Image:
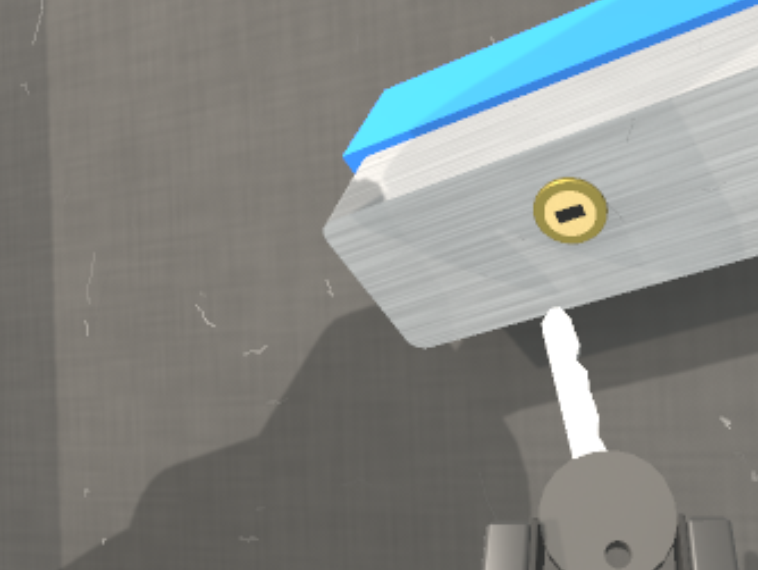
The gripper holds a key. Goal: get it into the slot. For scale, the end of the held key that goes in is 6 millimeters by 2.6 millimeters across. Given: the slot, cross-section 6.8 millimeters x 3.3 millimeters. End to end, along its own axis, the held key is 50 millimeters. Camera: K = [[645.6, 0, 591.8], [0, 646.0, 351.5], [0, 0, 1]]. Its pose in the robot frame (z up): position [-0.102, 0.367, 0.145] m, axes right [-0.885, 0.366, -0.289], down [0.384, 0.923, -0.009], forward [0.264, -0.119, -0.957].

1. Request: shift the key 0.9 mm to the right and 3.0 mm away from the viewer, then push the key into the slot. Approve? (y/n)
No. Swing the key's rear end 17° to the left and 11° toward the viewer, pivoting on its tip. Twist it 20° anticlockwise, as seen from its rear end. Then make that move, and guide it straight in.
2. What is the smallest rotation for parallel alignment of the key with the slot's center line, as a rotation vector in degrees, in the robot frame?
[18, 4, -7]
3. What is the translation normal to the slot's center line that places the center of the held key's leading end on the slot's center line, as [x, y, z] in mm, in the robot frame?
[1.0, 2.0, -2.2]
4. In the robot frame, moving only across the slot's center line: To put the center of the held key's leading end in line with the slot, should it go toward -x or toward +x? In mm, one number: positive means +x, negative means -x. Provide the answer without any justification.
1.0
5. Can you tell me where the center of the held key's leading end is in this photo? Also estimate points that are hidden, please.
(554, 312)
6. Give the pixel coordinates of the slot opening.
(570, 213)
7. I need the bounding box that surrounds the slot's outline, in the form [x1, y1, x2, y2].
[553, 203, 586, 224]
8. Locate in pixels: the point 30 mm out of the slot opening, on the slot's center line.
(561, 297)
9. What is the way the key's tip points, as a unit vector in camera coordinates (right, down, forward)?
[-0.23, -0.82, 0.53]
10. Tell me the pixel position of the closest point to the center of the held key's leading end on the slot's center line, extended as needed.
(558, 324)
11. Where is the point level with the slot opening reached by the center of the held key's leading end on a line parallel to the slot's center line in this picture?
(567, 202)
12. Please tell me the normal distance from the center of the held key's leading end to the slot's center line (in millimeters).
3.2
